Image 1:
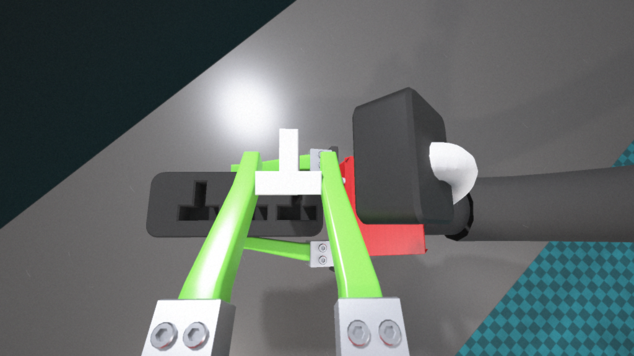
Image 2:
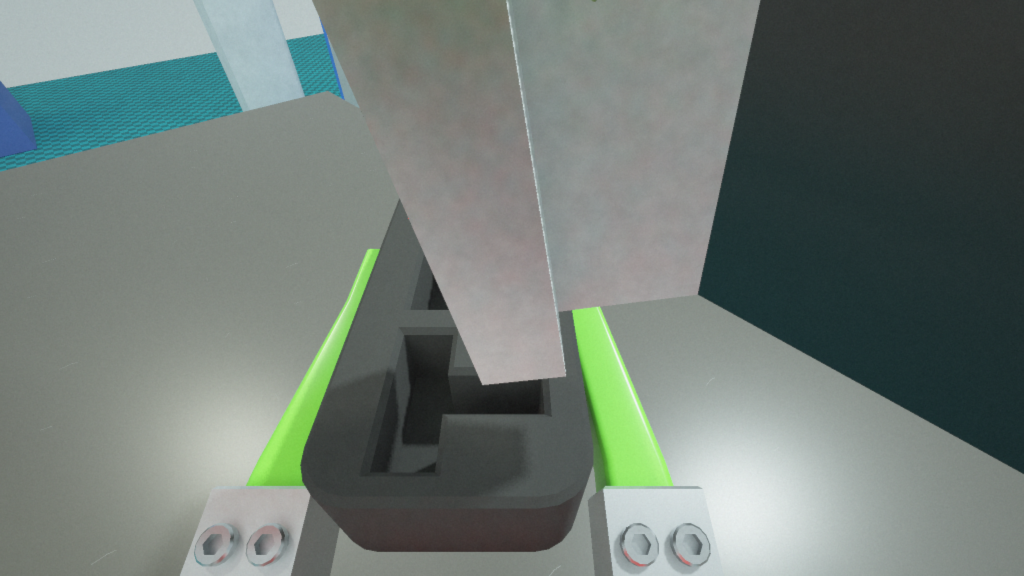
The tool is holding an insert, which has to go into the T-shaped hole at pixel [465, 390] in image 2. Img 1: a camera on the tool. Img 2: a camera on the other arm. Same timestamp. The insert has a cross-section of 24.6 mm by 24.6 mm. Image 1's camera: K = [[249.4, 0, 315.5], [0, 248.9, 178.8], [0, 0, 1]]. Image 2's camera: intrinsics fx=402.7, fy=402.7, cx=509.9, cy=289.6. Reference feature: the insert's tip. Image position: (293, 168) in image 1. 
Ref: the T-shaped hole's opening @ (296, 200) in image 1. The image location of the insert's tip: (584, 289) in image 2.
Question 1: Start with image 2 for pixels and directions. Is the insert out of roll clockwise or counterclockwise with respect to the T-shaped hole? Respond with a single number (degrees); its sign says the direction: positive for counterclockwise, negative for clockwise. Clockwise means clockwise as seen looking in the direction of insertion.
0

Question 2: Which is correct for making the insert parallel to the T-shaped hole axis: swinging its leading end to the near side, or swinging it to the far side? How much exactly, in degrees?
3 degrees to the near side

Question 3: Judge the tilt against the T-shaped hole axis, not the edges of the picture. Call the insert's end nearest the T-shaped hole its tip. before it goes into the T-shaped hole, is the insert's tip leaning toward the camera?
no

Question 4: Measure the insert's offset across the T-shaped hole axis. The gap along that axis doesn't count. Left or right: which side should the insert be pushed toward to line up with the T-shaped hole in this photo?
left

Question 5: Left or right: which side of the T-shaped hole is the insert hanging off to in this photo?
right

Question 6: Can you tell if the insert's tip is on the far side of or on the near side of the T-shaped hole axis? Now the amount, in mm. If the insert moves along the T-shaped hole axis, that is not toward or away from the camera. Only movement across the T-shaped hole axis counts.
1.2 mm to the far side

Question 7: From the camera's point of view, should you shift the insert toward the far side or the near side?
The near side

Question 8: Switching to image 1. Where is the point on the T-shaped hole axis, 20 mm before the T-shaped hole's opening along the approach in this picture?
(294, 196)

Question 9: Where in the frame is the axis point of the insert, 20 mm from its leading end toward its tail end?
(292, 166)

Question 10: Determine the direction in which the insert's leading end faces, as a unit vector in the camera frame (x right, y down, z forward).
[-0.05, 0.00, 1.00]

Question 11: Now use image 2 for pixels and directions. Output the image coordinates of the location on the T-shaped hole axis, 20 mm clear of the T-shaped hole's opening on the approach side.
(453, 302)

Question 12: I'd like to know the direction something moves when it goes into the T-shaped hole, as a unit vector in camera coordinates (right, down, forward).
[0.00, 0.73, 0.69]

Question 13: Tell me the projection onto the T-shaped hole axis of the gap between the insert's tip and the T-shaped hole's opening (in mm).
21.5

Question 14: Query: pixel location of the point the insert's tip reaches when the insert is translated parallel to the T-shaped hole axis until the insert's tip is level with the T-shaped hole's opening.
(567, 386)

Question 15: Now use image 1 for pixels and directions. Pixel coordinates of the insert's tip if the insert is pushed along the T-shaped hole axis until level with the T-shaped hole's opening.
(295, 175)

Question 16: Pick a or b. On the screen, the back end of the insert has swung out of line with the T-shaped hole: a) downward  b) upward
a

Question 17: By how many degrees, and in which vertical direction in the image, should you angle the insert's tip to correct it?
10° down
